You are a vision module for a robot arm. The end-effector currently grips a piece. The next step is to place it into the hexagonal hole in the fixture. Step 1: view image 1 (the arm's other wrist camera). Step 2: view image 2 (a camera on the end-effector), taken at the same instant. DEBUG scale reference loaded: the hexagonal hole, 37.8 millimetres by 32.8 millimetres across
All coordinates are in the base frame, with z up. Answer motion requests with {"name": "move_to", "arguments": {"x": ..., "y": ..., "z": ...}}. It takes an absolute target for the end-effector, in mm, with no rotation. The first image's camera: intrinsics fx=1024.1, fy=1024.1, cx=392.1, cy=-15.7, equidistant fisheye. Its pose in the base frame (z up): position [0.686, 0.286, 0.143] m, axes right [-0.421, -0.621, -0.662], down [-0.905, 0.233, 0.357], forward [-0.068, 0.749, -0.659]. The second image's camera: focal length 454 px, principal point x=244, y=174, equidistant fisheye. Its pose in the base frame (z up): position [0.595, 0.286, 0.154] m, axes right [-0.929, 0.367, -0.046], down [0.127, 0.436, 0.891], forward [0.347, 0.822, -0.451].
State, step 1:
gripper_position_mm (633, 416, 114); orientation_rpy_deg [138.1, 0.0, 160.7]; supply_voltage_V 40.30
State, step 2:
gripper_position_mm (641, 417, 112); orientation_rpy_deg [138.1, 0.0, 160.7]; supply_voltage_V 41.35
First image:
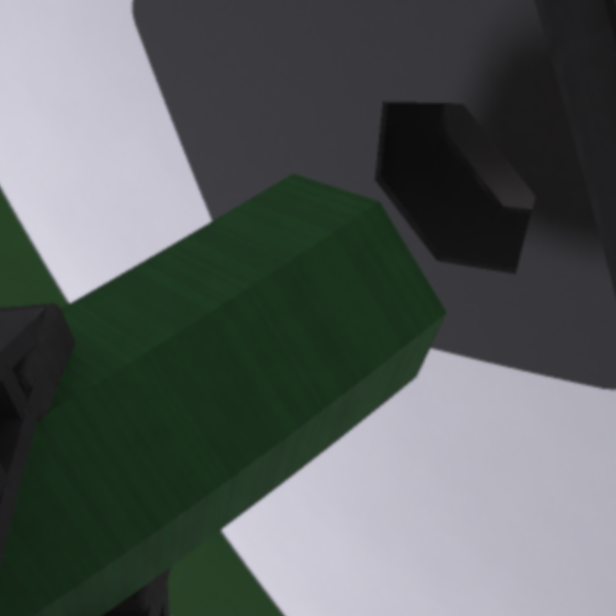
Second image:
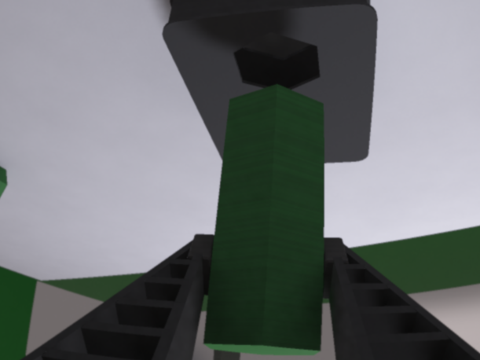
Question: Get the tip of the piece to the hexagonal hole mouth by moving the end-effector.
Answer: {"name": "move_to", "arguments": {"x": 642, "y": 421, "z": 84}}

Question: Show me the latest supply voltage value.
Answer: 41.35 V

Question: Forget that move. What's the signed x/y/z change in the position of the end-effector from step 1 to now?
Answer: (8, 1, -2)

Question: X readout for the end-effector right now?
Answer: 641 mm

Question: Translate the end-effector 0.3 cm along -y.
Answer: {"name": "move_to", "arguments": {"x": 641, "y": 414, "z": 112}}
